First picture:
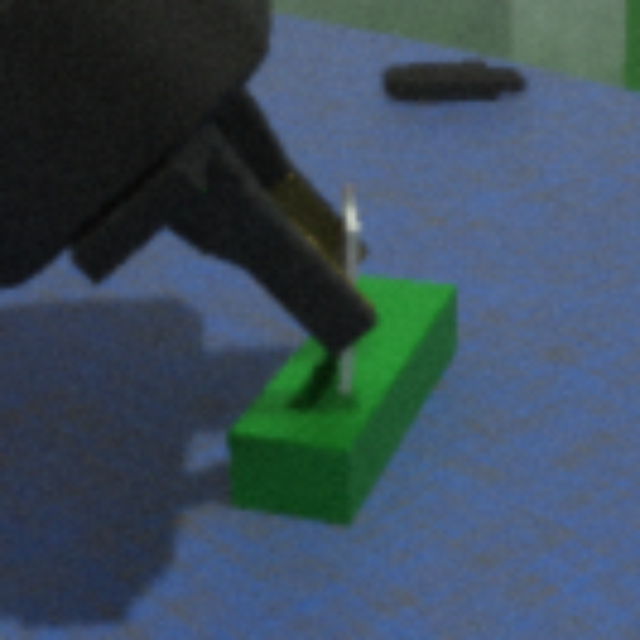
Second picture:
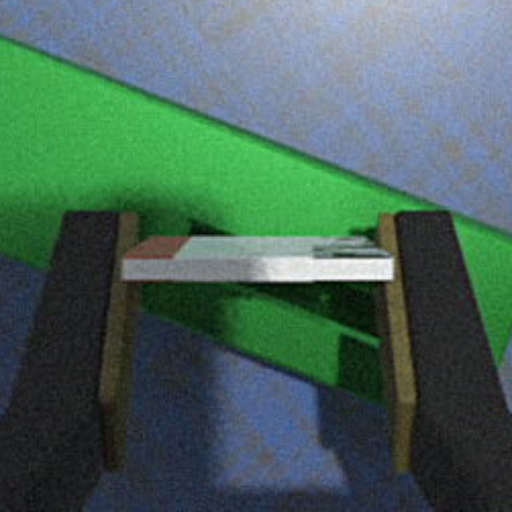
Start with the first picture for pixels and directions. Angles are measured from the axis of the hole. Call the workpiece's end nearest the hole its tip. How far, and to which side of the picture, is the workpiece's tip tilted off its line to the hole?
4° to the left
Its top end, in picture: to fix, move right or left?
left
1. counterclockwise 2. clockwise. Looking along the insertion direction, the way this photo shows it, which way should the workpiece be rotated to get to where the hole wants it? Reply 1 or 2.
2
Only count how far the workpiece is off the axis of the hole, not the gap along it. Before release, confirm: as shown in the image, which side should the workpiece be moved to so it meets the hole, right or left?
Left
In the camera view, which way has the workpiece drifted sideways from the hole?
To the right
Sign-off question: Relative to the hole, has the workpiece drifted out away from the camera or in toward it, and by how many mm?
Out away from the camera, 4.1 mm
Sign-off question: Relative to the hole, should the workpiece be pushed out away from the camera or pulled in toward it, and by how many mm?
In toward the camera, 4.1 mm
